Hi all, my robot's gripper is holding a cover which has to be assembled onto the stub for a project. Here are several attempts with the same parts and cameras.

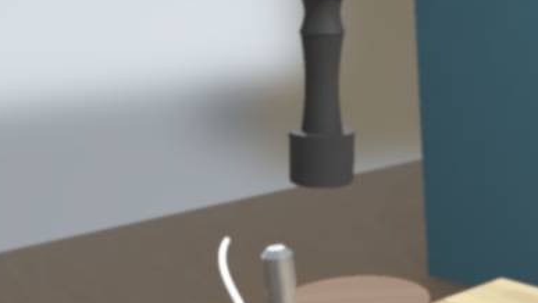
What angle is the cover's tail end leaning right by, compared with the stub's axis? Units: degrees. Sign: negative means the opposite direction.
6
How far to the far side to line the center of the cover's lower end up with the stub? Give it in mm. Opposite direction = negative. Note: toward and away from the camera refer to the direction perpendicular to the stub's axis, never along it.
-22
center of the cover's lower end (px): (321, 180)
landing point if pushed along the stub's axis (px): (325, 222)

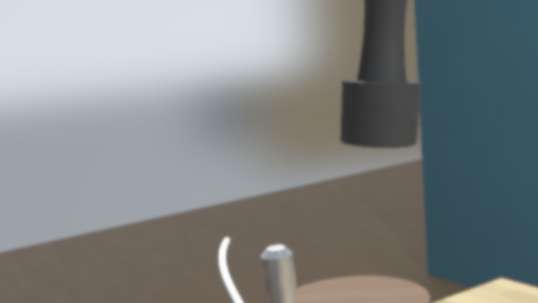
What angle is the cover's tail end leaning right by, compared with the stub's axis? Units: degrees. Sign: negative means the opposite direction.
7
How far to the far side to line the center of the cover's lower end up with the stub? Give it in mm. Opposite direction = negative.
5
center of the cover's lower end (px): (378, 142)
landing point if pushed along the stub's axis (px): (385, 242)

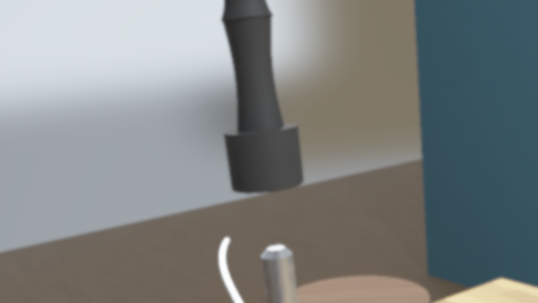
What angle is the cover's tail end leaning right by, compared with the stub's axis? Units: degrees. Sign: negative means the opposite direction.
0
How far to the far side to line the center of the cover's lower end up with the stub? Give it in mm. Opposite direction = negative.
0
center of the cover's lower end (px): (268, 185)
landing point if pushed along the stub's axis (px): (275, 248)

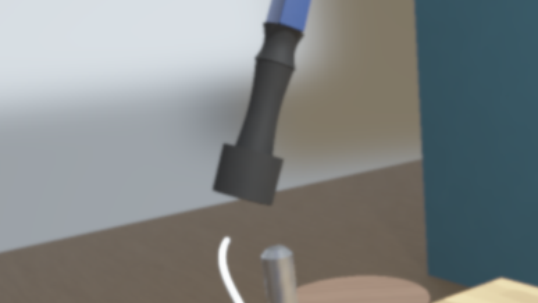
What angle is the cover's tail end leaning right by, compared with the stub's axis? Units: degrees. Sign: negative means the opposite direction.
22
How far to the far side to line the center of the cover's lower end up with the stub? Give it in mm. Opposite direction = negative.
-30
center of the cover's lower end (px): (242, 198)
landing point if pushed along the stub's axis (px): (245, 225)

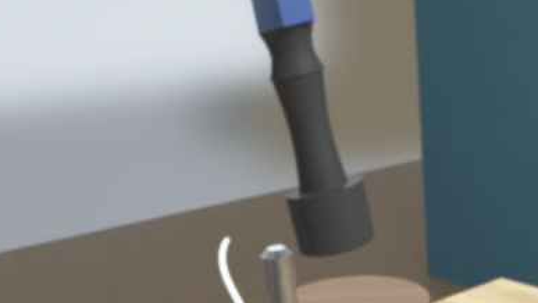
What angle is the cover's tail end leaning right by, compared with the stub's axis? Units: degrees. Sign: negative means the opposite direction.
-8
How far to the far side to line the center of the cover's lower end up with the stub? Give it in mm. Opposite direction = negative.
15
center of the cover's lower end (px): (337, 243)
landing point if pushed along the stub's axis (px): (338, 257)
